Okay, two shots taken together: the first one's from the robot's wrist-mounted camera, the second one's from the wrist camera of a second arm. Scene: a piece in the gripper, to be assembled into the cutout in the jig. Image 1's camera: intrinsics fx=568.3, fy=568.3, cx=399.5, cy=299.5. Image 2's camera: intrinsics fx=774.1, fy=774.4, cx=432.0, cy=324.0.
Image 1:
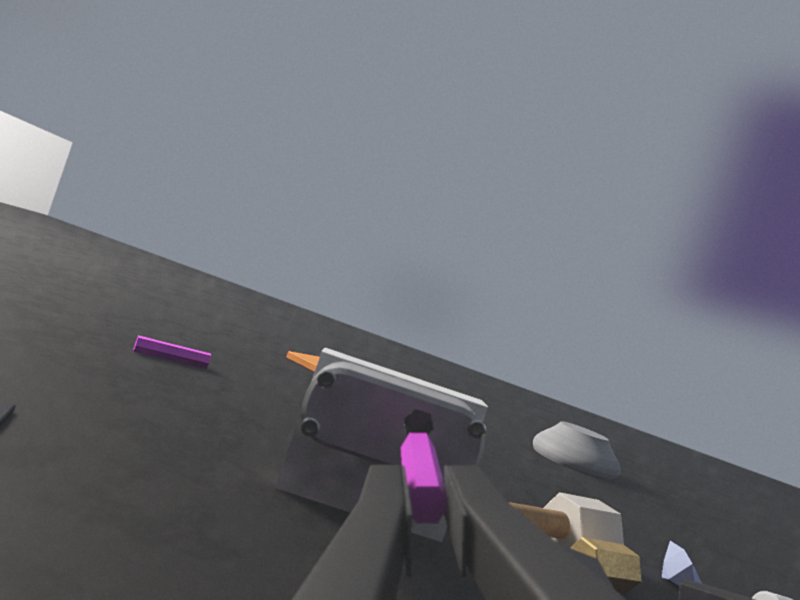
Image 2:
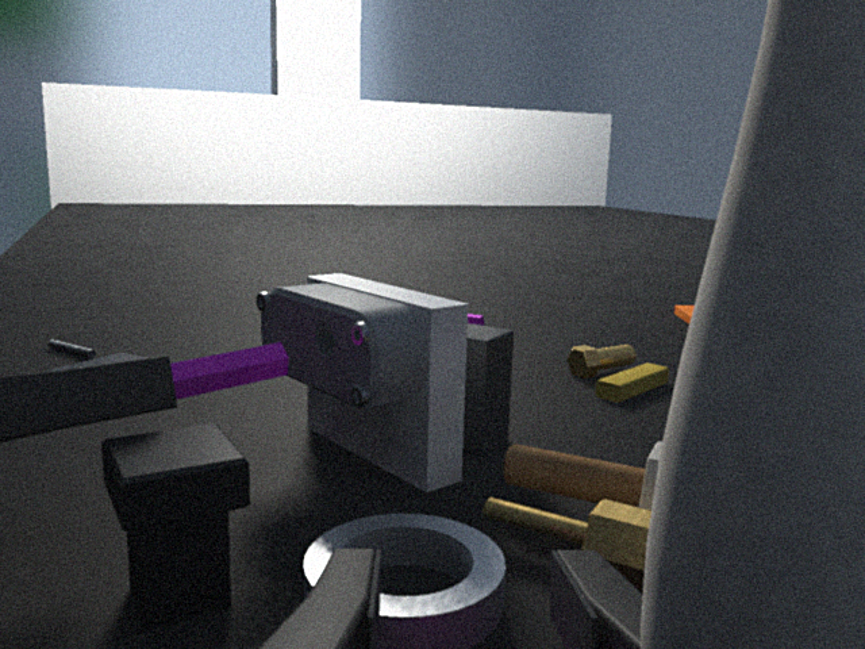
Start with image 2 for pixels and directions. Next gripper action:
Swing the piece's back end 2° toward the top of the picture, pivoting on its leading end. Roll it 18° clockwise, as seen from its back end. Move the piece 4.1 mm toward the top of the picture and 1.1 mm nearer to the camera. Then slide it straight in.
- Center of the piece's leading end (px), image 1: [417, 447]
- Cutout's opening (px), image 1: [418, 424]
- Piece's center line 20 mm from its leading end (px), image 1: [421, 468]
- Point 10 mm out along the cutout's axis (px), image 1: [420, 431]
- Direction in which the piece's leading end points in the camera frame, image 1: [-0.02, -0.05, 1.00]
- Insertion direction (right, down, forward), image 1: [-0.03, -0.01, 1.00]
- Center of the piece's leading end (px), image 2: [279, 359]
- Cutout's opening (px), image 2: [324, 338]
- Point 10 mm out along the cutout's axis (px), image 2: [294, 342]
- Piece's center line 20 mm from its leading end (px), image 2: [212, 373]
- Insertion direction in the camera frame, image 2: [0.77, -0.11, 0.63]
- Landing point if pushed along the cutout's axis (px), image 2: [324, 352]
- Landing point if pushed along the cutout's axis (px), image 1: [415, 436]
